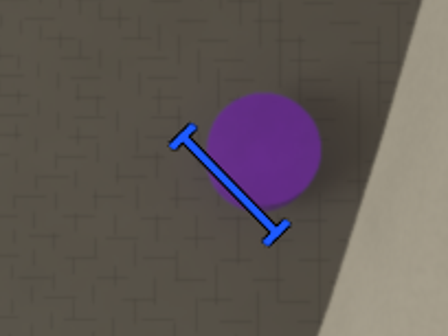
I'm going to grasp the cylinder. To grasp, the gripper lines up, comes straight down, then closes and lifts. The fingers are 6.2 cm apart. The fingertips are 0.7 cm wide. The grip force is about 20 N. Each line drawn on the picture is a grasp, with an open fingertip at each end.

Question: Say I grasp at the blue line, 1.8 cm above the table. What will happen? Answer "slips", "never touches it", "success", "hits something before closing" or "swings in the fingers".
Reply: slips
